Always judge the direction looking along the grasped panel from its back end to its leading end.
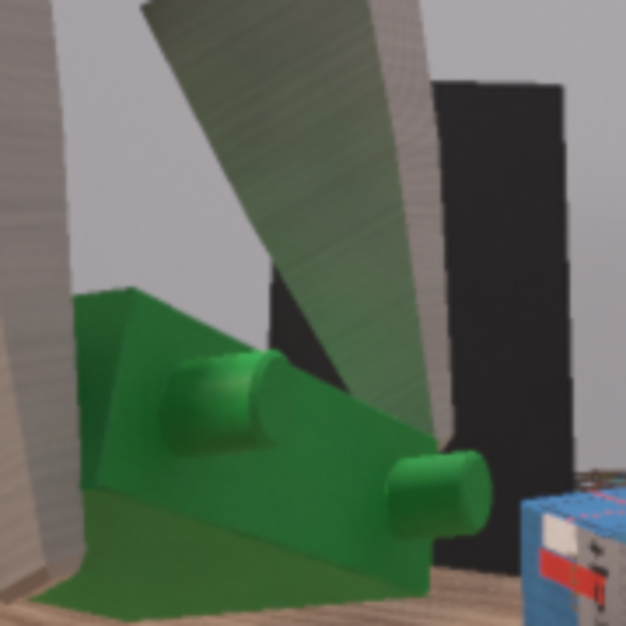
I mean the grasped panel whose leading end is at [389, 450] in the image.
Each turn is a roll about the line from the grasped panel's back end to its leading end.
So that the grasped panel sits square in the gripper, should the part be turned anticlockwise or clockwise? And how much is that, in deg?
Clockwise, 17.8°
